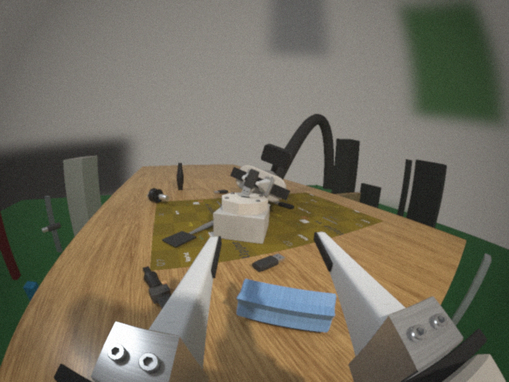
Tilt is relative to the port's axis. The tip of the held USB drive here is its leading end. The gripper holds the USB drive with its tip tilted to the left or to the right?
The tip is tilted to the left.
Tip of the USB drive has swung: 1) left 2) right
1
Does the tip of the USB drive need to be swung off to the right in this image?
Yes.
